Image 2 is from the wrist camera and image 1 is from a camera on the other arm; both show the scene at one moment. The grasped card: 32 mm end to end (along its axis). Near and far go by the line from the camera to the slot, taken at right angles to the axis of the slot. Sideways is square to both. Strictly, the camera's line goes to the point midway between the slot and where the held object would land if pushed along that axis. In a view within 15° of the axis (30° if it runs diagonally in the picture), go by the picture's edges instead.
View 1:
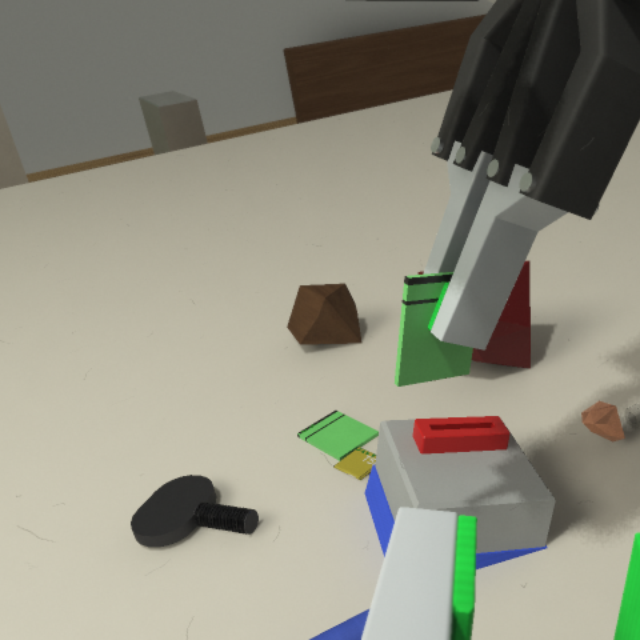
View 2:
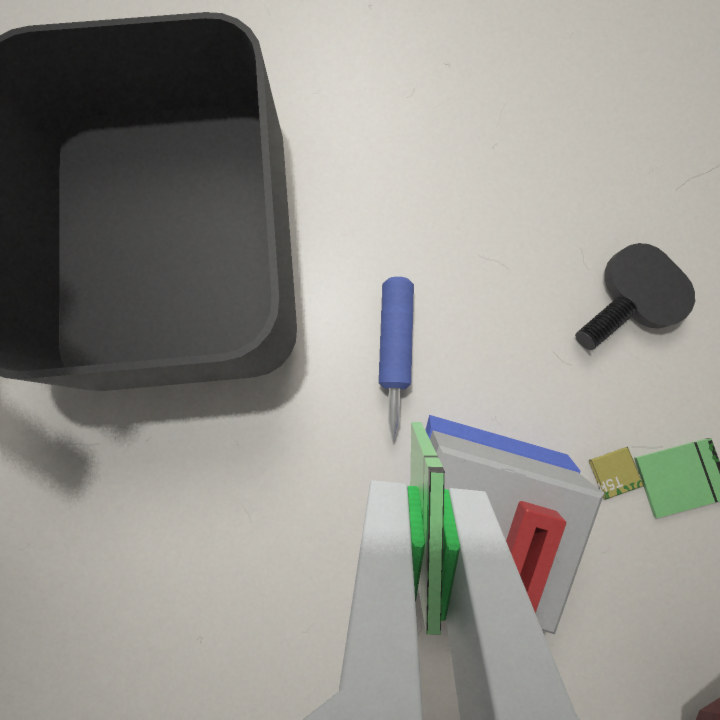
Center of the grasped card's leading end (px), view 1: (432, 379)
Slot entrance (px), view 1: (462, 425)
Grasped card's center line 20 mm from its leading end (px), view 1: (440, 314)
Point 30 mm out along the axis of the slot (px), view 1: (474, 356)
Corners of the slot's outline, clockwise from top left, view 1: (429, 424), (492, 421), (495, 427), (432, 429)
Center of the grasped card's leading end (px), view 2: (415, 478)
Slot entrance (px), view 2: (529, 566)
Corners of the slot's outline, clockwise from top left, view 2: (536, 527), (548, 531), (523, 604), (511, 601)
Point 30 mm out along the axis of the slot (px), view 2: (566, 630)
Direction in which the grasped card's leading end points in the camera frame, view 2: [0.04, -0.08, 1.00]
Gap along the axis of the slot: 0.0481 m
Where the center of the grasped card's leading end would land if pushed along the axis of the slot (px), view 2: (405, 425)
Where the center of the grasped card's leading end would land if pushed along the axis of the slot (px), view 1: (413, 515)

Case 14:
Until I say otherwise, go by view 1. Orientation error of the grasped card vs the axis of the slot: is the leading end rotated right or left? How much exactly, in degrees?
1° right

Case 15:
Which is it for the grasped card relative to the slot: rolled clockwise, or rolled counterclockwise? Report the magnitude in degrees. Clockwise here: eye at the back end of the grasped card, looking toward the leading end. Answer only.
15° counterclockwise

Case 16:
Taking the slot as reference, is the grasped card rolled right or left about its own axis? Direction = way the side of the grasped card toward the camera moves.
Right

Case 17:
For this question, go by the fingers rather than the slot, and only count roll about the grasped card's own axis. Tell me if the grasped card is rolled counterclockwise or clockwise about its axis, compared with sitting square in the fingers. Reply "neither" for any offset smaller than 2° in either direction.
Counterclockwise

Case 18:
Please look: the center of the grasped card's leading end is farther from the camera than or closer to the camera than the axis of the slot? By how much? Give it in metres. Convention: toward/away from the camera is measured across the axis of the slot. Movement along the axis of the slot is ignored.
0.0588 m closer

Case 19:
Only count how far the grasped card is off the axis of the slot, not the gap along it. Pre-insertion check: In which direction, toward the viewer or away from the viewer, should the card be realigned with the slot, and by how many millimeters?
Away from the viewer, 58.8 mm

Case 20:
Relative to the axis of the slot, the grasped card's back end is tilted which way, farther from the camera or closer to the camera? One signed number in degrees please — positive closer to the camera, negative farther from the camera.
-1

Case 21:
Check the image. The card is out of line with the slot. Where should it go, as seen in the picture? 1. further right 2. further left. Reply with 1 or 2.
1

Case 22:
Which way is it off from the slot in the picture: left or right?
Left
